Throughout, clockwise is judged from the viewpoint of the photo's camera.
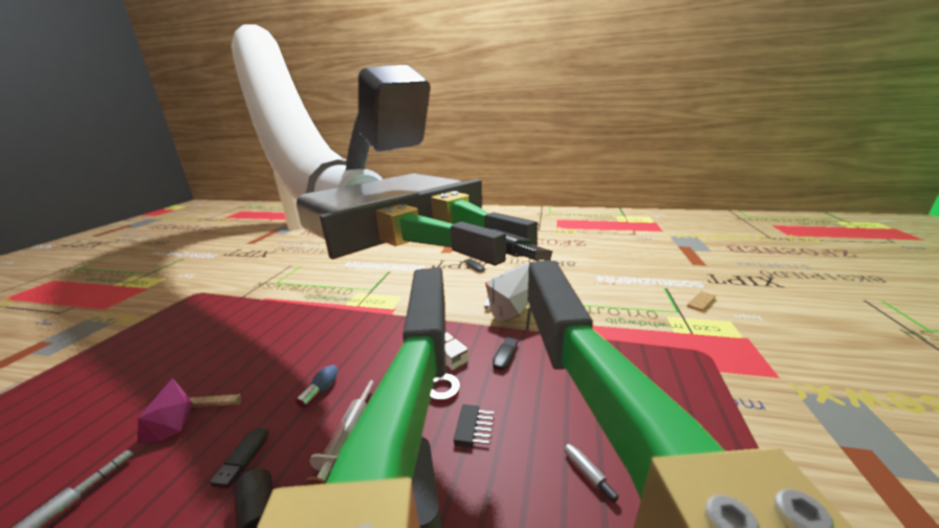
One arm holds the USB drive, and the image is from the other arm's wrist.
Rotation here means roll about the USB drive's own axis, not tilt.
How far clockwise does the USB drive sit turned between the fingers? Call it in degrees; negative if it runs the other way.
16
